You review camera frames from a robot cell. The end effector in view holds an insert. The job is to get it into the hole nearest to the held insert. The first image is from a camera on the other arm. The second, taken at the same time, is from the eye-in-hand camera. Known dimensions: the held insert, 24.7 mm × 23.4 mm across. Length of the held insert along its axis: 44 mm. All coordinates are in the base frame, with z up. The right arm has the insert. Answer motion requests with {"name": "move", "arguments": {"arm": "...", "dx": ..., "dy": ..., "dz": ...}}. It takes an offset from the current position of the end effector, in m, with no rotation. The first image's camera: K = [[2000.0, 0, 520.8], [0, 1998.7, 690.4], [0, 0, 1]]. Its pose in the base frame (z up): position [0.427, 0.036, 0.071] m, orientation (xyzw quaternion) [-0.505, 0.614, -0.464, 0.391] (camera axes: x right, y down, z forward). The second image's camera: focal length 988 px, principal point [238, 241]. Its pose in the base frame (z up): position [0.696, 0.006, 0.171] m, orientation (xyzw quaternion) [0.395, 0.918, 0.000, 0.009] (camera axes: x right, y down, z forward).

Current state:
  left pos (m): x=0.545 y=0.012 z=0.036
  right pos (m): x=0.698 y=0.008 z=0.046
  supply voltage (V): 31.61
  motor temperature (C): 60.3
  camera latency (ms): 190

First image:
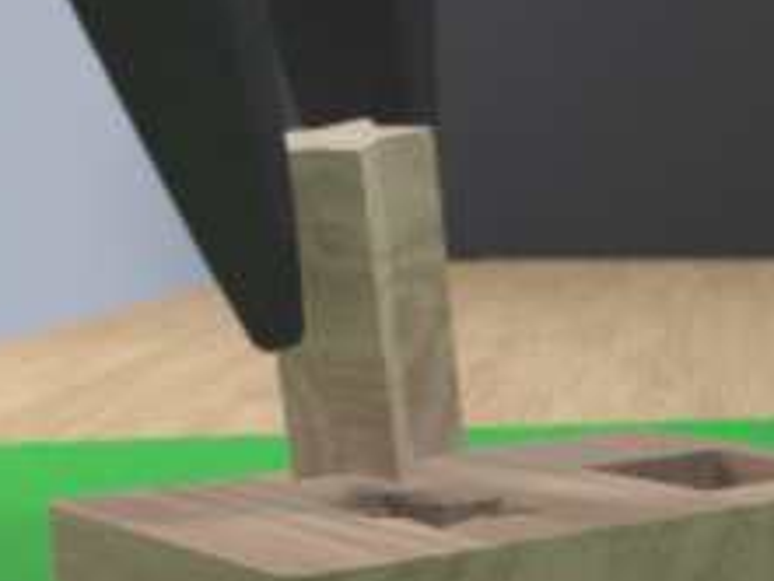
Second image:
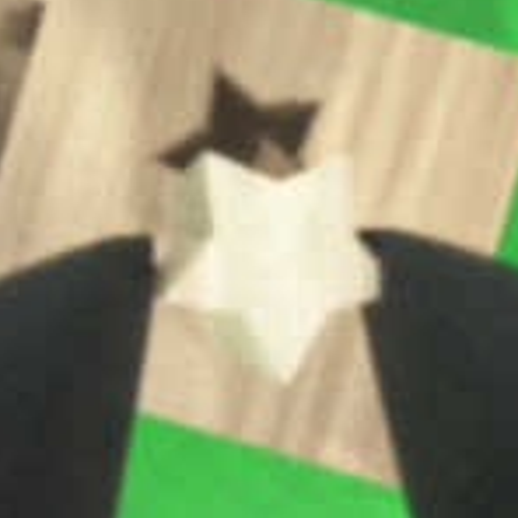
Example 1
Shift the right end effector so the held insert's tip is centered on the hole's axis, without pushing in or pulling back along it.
{"name": "move", "arguments": {"arm": "right", "dx": -0.014, "dy": -0.008, "dz": 0.000}}
